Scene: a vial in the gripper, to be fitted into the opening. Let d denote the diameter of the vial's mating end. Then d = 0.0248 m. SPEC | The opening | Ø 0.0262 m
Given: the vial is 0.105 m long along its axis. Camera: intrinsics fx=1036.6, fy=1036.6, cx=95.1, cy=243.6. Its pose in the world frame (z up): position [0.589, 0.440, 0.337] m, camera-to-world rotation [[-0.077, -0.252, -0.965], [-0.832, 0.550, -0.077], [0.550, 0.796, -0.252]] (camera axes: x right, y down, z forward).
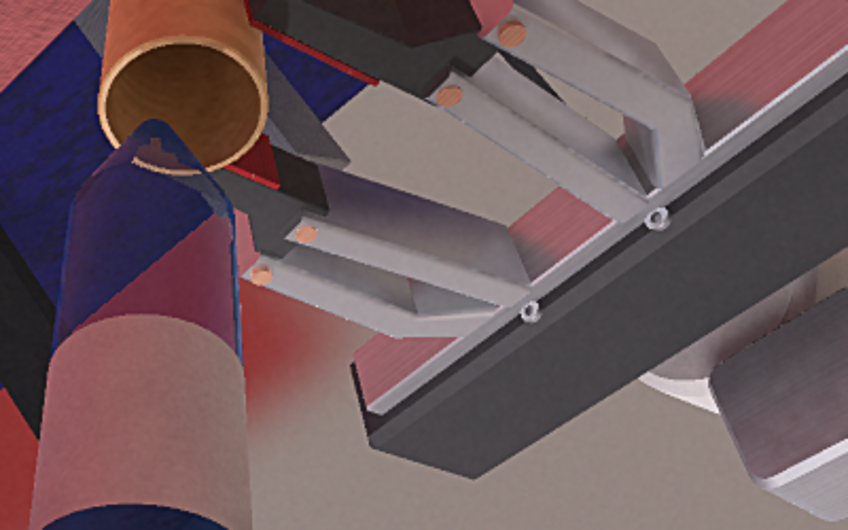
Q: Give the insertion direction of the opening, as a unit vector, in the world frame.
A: [-0.54, -0.49, -0.69]
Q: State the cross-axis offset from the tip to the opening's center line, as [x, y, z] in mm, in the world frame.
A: [-0.2, -3.6, 2.7]
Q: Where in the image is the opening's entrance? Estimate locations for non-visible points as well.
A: [182, 110]
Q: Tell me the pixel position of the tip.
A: [154, 134]
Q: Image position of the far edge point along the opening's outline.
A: [179, 170]
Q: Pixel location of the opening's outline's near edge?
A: [185, 43]
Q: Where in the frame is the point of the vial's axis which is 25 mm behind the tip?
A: [150, 237]
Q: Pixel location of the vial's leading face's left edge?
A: [135, 133]
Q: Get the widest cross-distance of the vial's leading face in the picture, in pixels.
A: 38
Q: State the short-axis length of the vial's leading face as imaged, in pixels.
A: 30
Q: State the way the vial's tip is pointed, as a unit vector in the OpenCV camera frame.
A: [0.06, -0.68, 0.73]
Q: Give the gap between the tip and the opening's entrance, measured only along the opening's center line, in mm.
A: 7
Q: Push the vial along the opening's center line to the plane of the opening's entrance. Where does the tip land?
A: [155, 109]
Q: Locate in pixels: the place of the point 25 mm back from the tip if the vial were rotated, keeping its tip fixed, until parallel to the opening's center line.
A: [149, 237]
